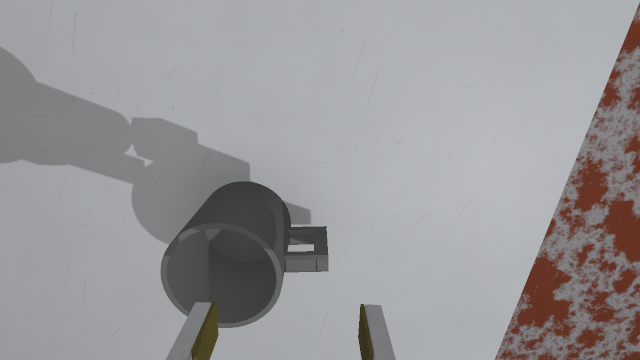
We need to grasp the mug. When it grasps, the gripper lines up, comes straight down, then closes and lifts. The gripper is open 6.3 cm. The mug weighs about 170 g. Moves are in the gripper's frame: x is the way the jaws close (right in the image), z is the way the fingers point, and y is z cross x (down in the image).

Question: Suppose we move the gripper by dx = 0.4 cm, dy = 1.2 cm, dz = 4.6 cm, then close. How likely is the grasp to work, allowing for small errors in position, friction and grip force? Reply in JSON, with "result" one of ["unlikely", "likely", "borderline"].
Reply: {"result": "unlikely"}
